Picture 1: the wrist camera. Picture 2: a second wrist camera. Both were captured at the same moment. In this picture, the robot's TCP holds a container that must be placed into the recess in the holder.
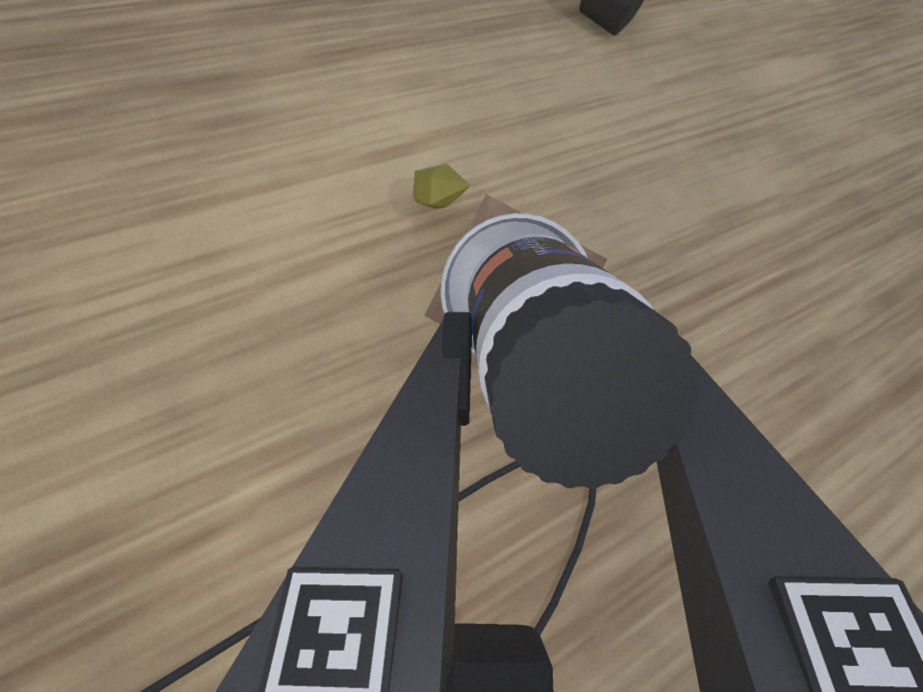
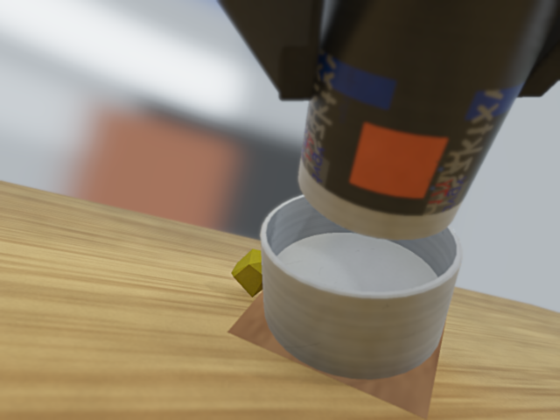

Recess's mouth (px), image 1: (517, 292)
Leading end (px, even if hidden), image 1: (528, 295)
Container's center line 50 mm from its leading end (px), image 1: (571, 363)
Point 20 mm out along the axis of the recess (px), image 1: (520, 297)
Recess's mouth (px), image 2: (357, 230)
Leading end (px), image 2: (373, 192)
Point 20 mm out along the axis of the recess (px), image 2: (365, 152)
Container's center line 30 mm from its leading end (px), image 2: (415, 58)
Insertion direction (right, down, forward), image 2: [0.01, 0.88, 0.48]
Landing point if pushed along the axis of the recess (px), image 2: (369, 230)
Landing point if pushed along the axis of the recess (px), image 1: (526, 292)
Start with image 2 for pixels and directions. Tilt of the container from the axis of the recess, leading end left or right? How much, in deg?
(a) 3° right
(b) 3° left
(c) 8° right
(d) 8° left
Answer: d
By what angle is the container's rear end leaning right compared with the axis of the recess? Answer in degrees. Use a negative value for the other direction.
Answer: +8
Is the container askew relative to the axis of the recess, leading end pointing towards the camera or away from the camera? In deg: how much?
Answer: Away, 9°
